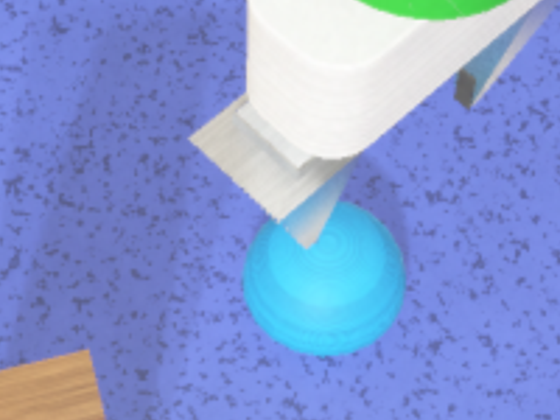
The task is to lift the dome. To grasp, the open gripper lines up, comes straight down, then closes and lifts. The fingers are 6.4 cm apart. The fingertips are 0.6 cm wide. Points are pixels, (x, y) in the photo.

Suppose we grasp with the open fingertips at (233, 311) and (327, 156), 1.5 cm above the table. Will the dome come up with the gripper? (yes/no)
no
